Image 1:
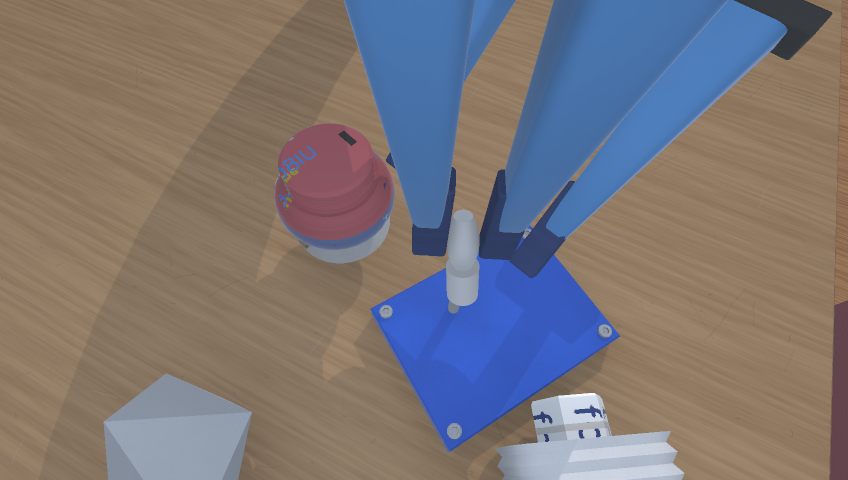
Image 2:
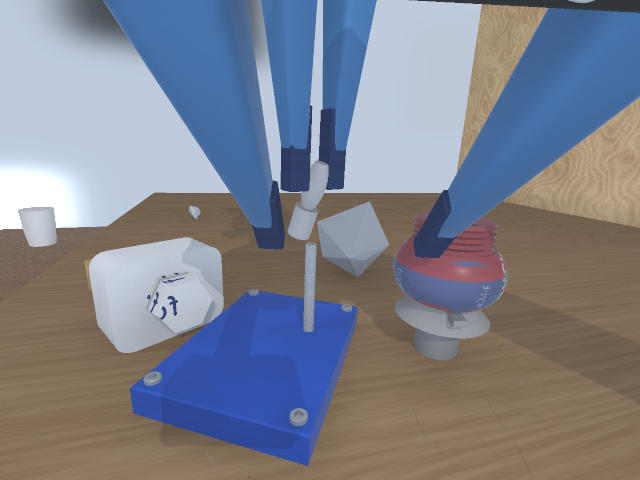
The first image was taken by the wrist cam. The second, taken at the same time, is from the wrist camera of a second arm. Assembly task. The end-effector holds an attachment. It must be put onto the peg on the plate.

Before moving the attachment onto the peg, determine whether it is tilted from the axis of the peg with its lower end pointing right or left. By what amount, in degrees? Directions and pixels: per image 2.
Left, 16 degrees

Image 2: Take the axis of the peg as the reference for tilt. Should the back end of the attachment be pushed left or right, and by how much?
Left, 16°

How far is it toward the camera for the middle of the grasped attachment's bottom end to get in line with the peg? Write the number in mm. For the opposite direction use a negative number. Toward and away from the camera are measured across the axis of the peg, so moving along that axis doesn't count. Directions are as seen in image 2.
8.8

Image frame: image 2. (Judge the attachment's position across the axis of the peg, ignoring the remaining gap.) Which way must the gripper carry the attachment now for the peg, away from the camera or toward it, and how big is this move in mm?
Toward the camera, 8.8 mm.

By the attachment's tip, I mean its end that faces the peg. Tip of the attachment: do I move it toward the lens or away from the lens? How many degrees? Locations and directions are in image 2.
Toward the lens, 11°

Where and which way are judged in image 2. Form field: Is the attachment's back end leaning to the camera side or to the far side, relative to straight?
The back end leans 11° to the camera side.
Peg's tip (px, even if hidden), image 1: [463, 268]
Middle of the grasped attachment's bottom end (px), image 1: [462, 294]
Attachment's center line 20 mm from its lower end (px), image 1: [462, 254]
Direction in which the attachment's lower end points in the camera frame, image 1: [0.06, 0.73, 0.68]
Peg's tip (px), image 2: [311, 243]
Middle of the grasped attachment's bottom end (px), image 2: [298, 234]
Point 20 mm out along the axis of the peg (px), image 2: [312, 200]
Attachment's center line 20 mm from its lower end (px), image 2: [310, 197]
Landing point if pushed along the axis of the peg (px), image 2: [298, 238]
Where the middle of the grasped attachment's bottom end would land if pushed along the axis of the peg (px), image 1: [461, 295]

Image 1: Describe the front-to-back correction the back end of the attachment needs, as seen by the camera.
Leaning toward the camera

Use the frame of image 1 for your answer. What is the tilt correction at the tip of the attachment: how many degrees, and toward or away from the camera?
17° away from the camera
